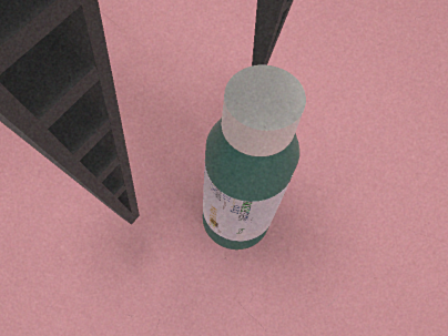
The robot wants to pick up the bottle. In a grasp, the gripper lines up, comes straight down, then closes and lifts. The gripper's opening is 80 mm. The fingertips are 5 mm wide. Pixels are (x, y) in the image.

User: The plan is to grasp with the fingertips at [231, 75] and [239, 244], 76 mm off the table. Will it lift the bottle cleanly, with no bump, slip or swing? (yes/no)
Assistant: yes
